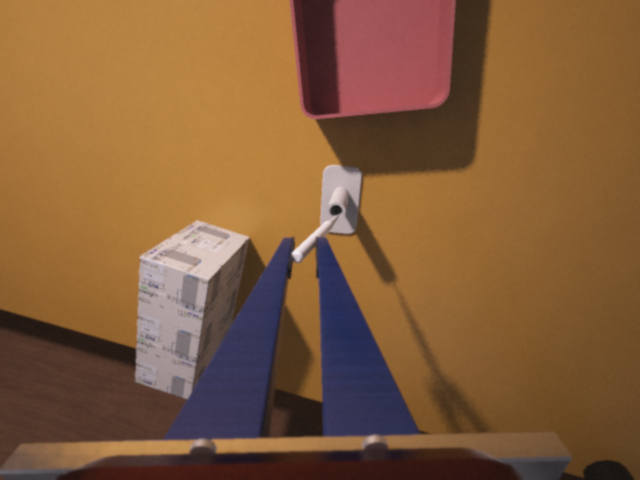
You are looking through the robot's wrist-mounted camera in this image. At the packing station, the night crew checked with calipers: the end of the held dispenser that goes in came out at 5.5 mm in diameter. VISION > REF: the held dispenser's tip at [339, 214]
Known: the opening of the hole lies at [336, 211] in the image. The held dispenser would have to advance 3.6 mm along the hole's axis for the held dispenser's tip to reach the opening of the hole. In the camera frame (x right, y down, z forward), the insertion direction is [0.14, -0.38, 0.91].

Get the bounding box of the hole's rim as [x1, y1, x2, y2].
[329, 204, 342, 217]

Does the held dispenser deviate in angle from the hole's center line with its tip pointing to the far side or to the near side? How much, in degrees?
Far side, 1°

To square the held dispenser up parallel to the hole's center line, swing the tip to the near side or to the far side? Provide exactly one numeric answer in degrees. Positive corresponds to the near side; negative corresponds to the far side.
1

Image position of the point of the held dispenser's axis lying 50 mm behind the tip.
[320, 233]

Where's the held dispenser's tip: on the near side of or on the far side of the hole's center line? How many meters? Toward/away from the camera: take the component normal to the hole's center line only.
Far side, 0.0010 m

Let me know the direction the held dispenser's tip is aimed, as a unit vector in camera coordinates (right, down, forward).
[0.30, -0.31, 0.90]

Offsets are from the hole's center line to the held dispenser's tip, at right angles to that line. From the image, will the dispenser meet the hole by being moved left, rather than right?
Yes

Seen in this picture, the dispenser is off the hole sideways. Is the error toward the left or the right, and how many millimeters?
Toward the right, 3.2 mm

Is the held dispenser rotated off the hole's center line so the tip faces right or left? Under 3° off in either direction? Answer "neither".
Right

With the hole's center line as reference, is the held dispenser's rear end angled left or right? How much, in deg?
Left, 10°

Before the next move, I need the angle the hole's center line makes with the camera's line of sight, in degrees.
18°

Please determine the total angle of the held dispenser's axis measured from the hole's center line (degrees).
10°
